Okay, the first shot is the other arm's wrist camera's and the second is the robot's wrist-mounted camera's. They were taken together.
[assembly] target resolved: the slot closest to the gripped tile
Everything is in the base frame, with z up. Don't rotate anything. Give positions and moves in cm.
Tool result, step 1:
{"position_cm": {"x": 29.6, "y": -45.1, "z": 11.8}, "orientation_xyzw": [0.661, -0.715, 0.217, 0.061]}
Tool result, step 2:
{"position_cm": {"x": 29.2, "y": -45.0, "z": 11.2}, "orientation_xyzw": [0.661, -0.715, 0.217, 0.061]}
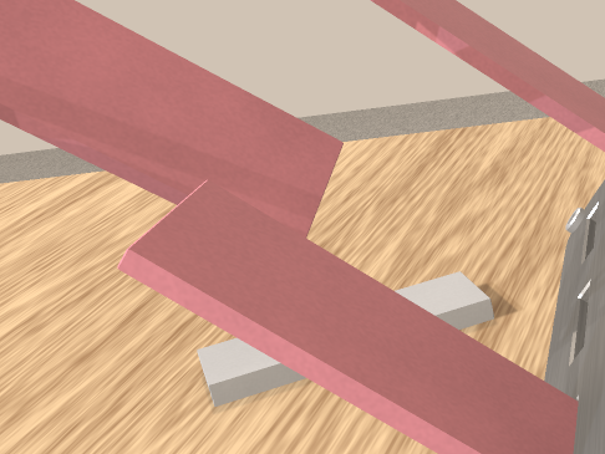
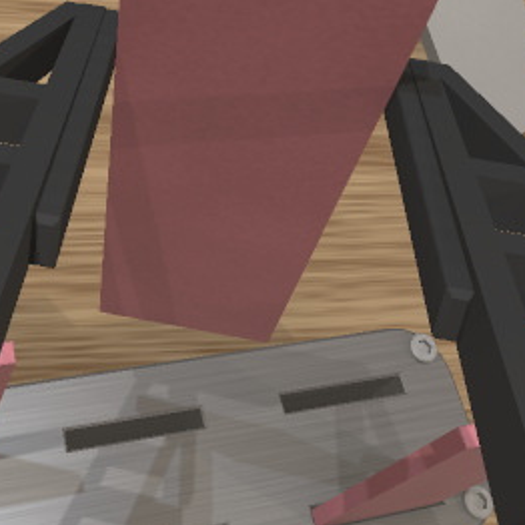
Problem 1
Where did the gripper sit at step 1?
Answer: {"x": 29.6, "y": -45.1, "z": 11.8}
